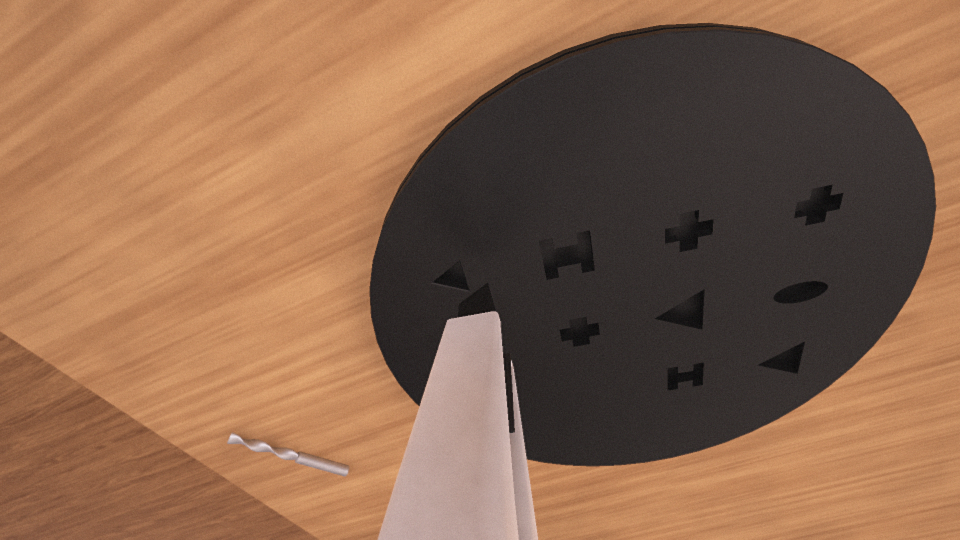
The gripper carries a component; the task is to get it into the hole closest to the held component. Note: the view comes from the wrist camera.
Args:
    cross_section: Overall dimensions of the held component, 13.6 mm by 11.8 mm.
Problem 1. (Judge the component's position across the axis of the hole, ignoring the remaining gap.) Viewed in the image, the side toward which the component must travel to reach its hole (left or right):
Left
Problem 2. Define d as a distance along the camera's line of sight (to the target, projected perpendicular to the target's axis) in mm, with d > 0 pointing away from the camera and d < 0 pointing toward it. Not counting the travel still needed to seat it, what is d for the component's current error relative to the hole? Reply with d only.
-7.2
